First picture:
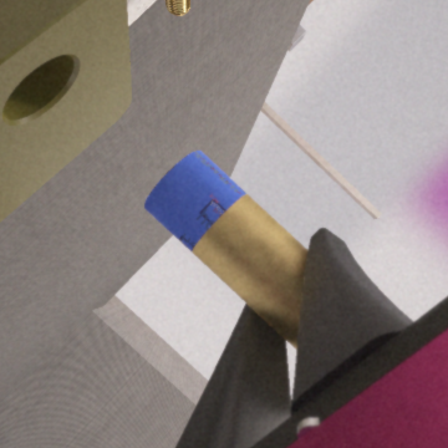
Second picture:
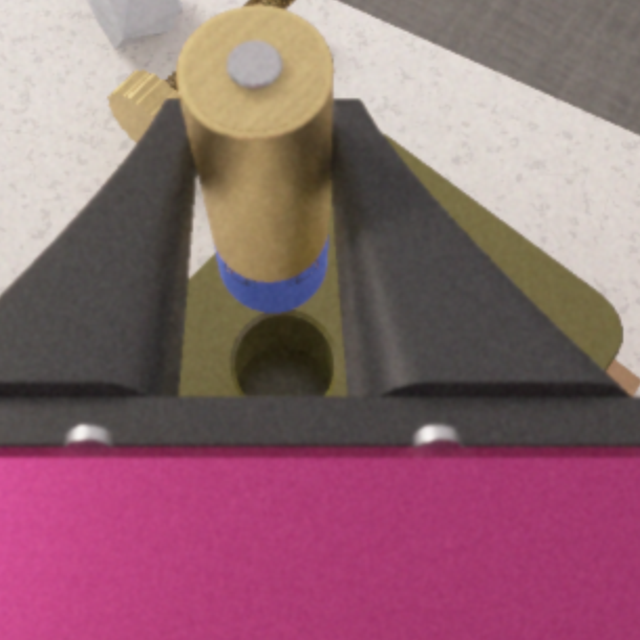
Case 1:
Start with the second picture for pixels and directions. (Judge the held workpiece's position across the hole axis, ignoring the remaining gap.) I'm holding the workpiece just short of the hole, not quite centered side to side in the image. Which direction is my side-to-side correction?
Rightward.

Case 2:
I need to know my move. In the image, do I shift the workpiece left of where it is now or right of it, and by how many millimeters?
Right of it, 3.1 mm

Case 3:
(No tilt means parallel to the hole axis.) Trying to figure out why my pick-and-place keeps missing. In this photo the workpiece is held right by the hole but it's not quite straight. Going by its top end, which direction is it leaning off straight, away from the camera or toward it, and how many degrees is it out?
Toward the camera, 3.9°

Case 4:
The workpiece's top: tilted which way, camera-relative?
Toward the camera.

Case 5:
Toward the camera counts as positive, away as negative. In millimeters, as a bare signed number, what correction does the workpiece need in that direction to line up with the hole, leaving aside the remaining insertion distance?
7.0

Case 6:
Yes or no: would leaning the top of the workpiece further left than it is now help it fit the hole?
no
